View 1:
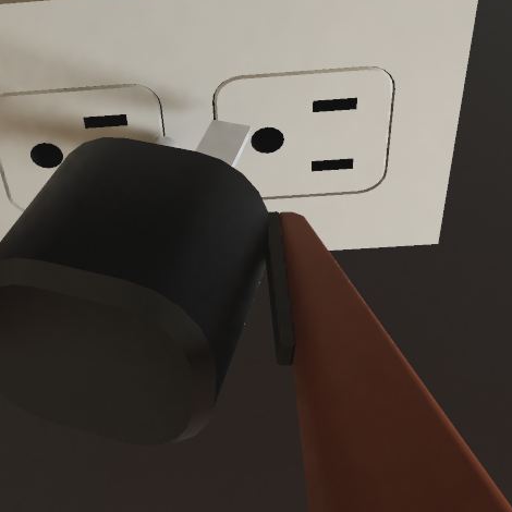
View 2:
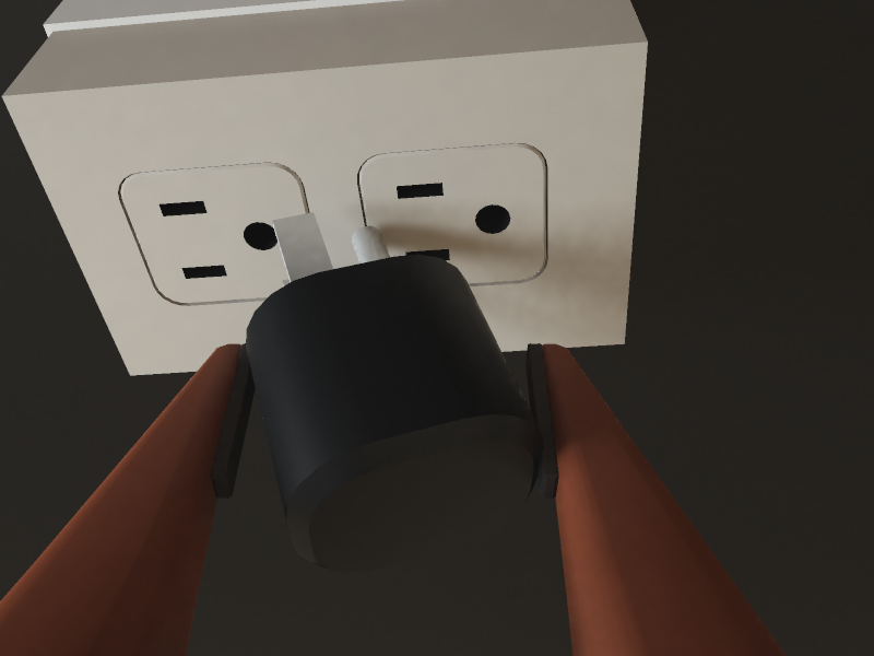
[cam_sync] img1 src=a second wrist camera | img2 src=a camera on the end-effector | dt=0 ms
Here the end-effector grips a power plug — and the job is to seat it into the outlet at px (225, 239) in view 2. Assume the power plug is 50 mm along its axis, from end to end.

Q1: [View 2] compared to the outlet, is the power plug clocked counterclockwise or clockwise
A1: clockwise

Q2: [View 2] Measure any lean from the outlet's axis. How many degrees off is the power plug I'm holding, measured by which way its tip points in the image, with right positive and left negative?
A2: -19°

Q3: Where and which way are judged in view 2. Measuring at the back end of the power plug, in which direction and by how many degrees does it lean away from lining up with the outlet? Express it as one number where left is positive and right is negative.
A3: -19°

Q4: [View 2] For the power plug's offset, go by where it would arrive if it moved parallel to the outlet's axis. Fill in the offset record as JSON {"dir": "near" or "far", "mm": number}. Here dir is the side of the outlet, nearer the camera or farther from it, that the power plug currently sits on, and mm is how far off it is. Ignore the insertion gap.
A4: {"dir": "near", "mm": 6.2}

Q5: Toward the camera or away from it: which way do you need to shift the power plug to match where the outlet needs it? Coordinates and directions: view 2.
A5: Away

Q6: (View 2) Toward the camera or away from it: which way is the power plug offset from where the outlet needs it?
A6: Toward

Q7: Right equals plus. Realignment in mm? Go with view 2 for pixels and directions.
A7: -16.1 mm
